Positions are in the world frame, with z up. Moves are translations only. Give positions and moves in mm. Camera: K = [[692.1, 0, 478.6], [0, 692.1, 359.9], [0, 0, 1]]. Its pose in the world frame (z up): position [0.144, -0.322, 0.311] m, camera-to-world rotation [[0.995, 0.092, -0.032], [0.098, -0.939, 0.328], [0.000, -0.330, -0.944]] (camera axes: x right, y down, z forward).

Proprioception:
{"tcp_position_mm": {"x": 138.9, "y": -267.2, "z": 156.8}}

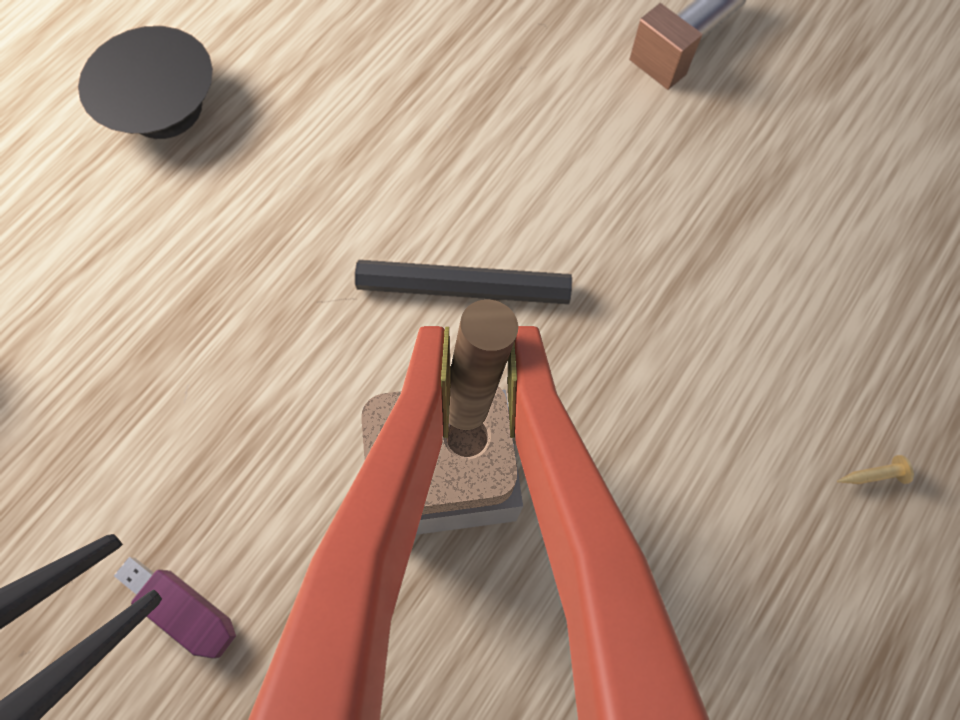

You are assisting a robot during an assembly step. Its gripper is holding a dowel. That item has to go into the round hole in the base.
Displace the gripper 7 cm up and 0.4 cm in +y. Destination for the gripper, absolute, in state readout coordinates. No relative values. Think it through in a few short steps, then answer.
Now at {"x": 138.9, "y": -267.2, "z": 156.8}
Move by {"x": 0.0, "y": 4.0, "z": 70.0}
x: 138.9 + 0.0 = 138.9
y: -267.2 + 4.0 = -263.2
z: 156.8 + 70.0 = 226.8
Final answer: {"x": 138.9, "y": -263.2, "z": 226.8}
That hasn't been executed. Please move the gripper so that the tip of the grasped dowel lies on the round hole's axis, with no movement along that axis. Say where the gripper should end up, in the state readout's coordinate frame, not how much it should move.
{"x": 139.0, "y": -268.1, "z": 156.8}
